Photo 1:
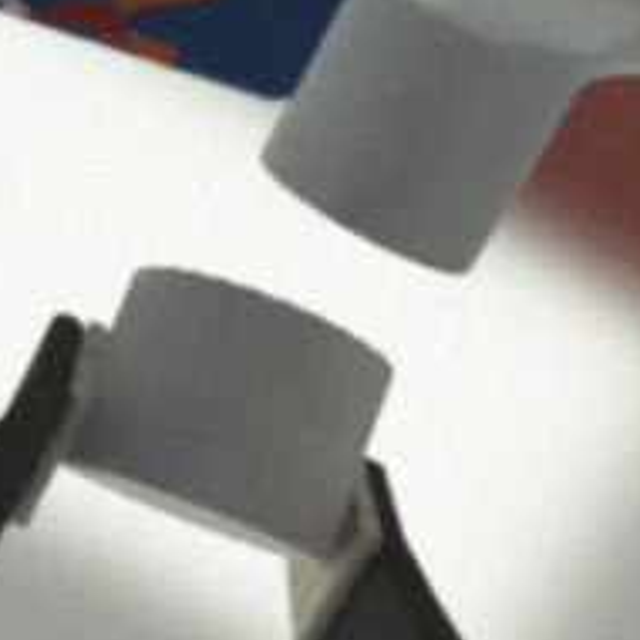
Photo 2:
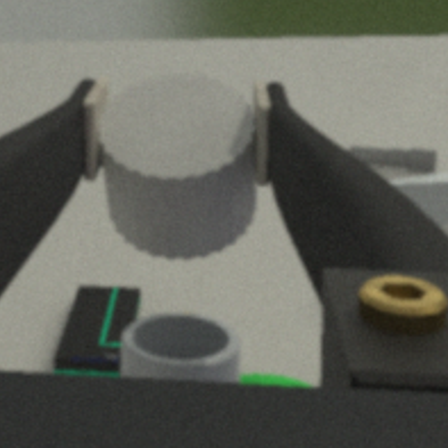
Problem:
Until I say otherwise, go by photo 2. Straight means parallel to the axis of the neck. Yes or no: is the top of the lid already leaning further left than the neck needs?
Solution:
yes
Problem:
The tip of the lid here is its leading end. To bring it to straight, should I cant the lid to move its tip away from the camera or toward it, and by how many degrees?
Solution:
Tip toward the camera, 28°
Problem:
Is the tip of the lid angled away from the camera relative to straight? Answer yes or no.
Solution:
yes
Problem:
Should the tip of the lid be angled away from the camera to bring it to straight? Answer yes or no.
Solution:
no
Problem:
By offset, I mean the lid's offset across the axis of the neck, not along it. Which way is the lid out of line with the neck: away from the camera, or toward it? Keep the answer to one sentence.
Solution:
It is out of line away from the camera.
